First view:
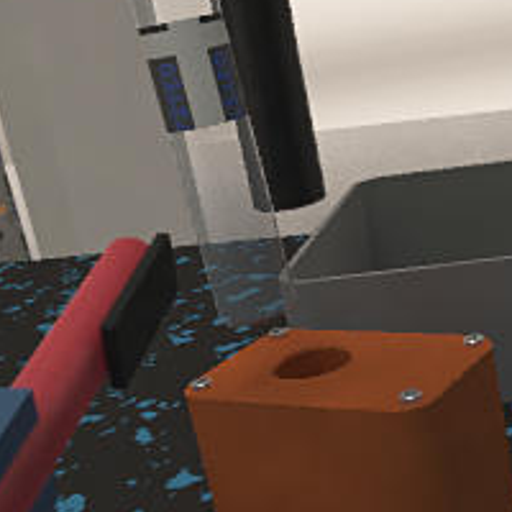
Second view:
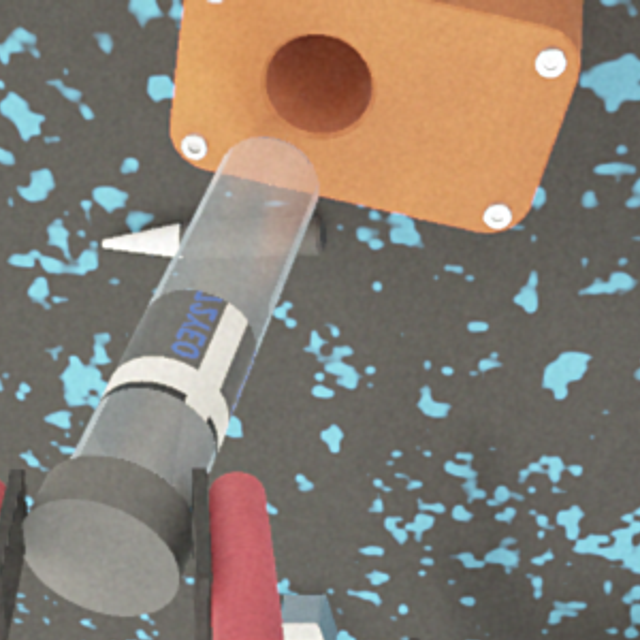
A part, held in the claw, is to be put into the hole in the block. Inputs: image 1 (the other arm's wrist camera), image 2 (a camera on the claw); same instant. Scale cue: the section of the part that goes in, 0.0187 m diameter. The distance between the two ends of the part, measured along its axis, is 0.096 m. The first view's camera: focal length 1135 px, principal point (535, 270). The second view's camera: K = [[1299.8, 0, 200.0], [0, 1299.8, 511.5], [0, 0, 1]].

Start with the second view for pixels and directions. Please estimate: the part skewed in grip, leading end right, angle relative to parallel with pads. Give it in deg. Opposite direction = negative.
+17
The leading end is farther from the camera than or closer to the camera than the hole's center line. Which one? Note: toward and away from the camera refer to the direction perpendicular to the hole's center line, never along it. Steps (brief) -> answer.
The second view: leading end at (269, 180), hole at (318, 87)
The first view: leading end at (259, 313), hole at (312, 361)
Let g be the gap along the axis, d the offset away from the second view's camera, and s the offset to the right in the second view
s ≈ -3.2 mm
In the second view it looks 17.8 mm out along the axis: 0.5 g + 0.86 d + 0.01 s = 17.8
In the first view it looks 14.0 mm out along the axis: 0.94 g - 0.25 d - 0.25 s = 14.0
Solving: g = 16.9 mm, d = 10.9 mm
=> farther
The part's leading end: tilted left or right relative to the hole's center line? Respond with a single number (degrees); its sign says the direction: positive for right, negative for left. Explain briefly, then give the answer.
Leading end at (269, 180)
50 mm back along its center line: (193, 349)
If it were straight, that would be at (212, 357)
The difference has a component of 20.0 px left
At about 6.4 px/mm, that's 20.0 / 6.4 = 3.1 mm
Its tail end leans asin(3.1 / 50) = 4° that way, so its leading end points right
=> +4
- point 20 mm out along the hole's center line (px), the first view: (296, 287)
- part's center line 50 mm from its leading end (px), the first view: (204, 111)
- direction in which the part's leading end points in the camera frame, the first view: [0.19, 0.94, 0.27]
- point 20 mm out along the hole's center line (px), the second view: (300, 145)
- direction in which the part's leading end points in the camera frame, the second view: [0.27, -0.70, 0.66]
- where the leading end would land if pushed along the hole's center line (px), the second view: (286, 131)
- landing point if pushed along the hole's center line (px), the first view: (274, 377)
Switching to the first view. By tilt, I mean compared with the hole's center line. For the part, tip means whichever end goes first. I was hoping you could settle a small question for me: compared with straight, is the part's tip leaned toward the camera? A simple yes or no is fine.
Yes
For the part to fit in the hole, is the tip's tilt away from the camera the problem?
No
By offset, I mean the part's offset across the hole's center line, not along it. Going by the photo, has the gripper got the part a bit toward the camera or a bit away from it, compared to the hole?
A bit toward the camera, 5.2 mm.
